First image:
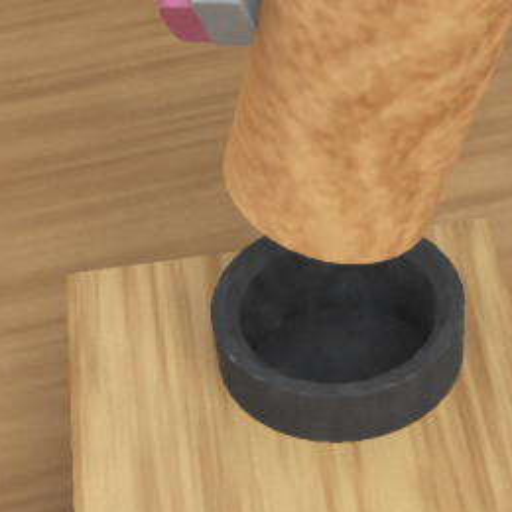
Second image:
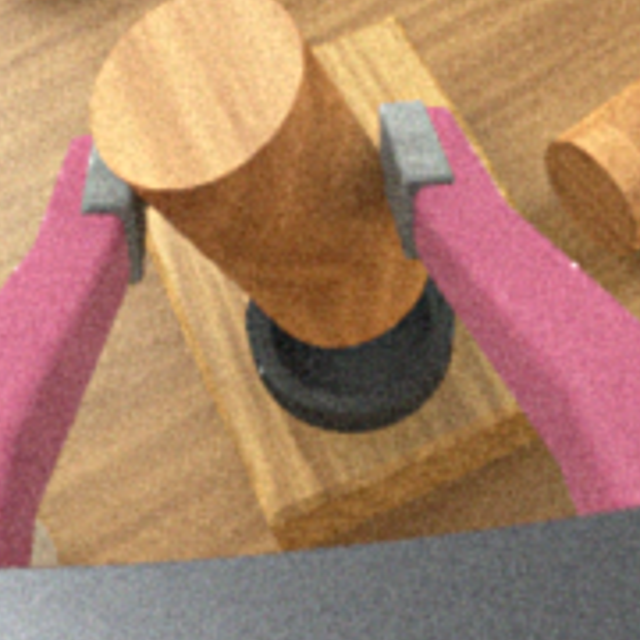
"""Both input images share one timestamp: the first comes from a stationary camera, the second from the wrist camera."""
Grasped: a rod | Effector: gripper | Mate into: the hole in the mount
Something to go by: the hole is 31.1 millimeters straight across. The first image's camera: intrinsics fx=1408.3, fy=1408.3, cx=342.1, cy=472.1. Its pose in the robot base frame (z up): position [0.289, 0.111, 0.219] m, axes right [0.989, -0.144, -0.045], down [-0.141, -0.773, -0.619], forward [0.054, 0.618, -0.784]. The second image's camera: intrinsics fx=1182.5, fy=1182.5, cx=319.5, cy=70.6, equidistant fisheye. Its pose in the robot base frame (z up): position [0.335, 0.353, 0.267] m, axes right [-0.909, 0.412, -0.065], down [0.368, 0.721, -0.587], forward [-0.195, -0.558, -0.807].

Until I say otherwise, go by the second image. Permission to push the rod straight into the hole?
Not yet. Tilt the rod's back end 17° to the right, pivoting on its bottom. Then slide it straight in.
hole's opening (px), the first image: x=337, y=300
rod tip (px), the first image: x=330, y=184
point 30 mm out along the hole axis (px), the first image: x=327, y=145
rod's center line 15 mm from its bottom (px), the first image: x=356, y=102
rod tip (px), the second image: x=344, y=261
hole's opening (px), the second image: x=350, y=315
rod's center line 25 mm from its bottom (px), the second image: x=290, y=198
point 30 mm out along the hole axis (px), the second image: x=342, y=242
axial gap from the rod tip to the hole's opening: 23 mm
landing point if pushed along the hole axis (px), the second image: x=349, y=316
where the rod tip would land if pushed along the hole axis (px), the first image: x=337, y=299
